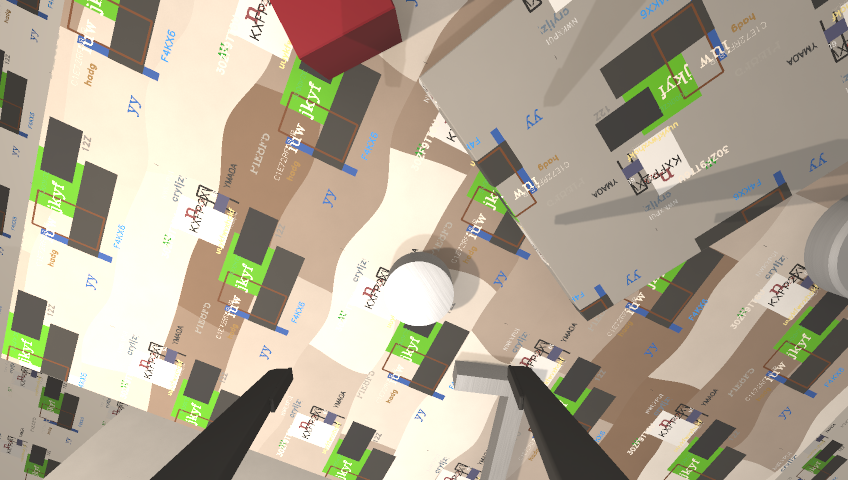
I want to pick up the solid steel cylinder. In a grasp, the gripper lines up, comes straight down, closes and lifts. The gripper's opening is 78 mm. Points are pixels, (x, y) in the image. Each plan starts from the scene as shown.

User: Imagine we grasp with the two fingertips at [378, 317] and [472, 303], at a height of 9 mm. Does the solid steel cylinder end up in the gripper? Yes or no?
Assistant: No

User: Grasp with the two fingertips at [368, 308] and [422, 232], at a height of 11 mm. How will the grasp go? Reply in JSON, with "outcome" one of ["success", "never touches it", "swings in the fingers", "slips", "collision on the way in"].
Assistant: {"outcome": "slips"}

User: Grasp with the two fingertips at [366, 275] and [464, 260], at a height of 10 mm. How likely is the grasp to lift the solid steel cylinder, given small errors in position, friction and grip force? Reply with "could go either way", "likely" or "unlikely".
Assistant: could go either way

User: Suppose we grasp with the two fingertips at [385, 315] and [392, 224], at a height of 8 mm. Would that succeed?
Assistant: No.

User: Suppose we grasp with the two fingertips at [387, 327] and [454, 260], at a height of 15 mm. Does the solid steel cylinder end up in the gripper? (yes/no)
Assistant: yes

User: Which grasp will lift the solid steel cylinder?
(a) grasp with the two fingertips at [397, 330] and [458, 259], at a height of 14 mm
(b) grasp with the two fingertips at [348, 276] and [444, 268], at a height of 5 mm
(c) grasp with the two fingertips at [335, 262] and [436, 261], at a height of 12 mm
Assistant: (a)
